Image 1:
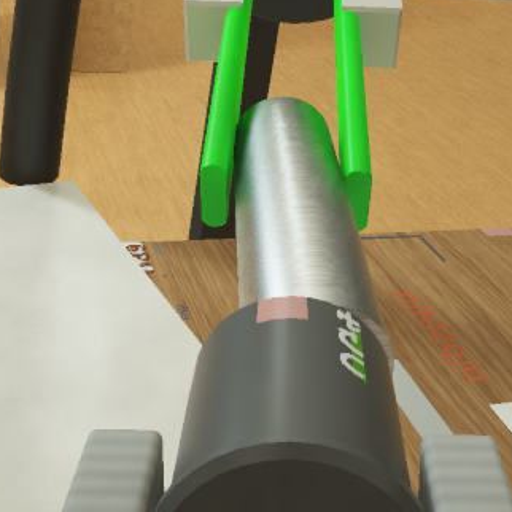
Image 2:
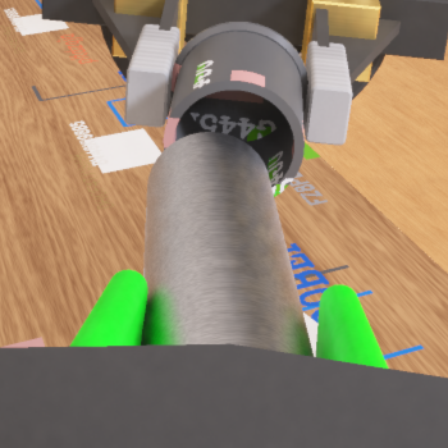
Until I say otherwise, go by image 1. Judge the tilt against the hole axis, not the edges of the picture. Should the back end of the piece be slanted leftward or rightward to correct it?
It should be slanted rightward.
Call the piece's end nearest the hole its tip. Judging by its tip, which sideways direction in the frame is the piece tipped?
Right
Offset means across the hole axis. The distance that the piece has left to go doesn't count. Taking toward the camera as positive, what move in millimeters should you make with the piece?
4.5 mm
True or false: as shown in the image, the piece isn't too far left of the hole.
True
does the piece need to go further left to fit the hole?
yes
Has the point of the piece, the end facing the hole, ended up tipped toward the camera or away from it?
Away from it
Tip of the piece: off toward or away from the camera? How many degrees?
Away, 5.8°
